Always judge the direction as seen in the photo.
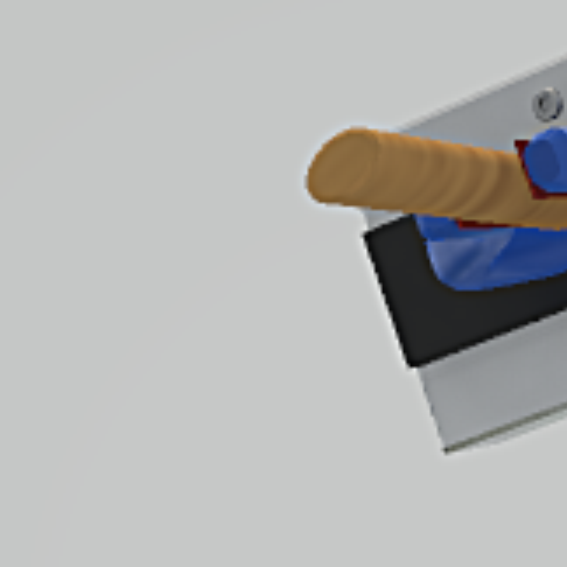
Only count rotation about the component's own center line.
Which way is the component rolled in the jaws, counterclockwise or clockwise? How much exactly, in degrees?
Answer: counterclockwise, 19 degrees
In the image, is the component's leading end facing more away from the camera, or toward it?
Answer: toward
